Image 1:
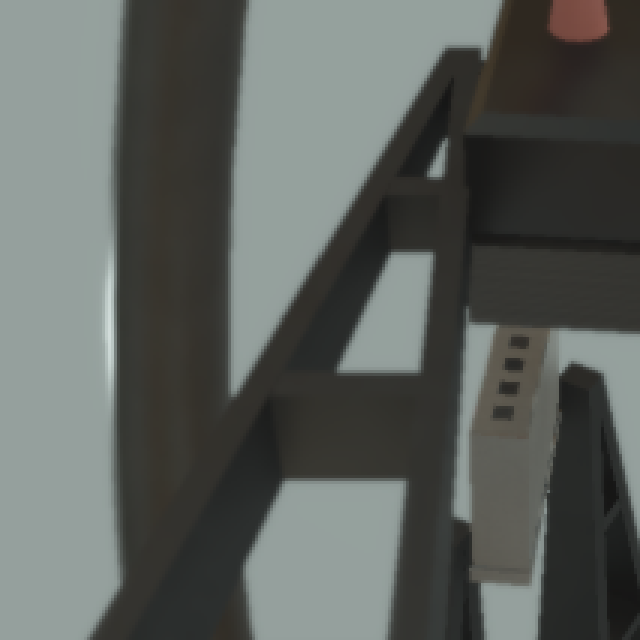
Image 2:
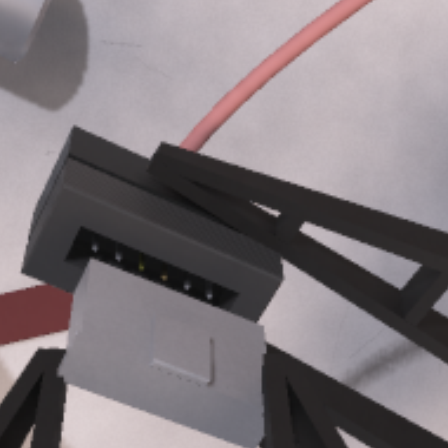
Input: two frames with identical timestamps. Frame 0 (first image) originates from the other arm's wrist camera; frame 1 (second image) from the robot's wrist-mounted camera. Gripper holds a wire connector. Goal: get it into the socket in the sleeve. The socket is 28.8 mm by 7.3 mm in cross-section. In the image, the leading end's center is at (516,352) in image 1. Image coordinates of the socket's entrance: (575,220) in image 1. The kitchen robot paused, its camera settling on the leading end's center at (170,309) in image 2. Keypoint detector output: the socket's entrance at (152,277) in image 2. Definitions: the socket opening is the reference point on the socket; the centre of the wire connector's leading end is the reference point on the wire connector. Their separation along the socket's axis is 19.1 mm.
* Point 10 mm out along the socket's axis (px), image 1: (574,293)
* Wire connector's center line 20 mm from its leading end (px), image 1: (517,480)
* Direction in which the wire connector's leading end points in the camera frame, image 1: [0.01, -0.87, -0.50]
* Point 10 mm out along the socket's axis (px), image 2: (151,310)
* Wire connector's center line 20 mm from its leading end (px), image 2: (168,387)
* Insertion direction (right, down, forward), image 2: [-0.02, -0.60, 0.80]
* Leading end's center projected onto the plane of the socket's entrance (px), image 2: (171,245)
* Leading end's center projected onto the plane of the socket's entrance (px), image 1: (515,217)

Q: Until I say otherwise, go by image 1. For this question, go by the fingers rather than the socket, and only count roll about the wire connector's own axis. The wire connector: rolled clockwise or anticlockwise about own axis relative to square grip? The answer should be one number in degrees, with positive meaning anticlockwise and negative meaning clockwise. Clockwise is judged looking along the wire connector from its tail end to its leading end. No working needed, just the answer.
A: -23

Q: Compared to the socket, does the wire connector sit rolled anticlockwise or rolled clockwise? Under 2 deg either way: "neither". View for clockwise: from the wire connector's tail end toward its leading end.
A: neither

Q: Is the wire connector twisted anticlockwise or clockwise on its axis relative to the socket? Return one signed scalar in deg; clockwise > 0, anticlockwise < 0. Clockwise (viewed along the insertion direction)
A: -1

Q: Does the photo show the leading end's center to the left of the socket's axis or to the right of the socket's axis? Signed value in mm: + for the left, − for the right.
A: 6.8

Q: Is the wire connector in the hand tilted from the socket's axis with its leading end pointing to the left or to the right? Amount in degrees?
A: 0 deg

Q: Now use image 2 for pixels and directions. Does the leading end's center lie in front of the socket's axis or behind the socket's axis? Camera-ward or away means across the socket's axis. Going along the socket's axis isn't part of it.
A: In front

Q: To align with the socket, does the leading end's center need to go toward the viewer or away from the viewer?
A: Away
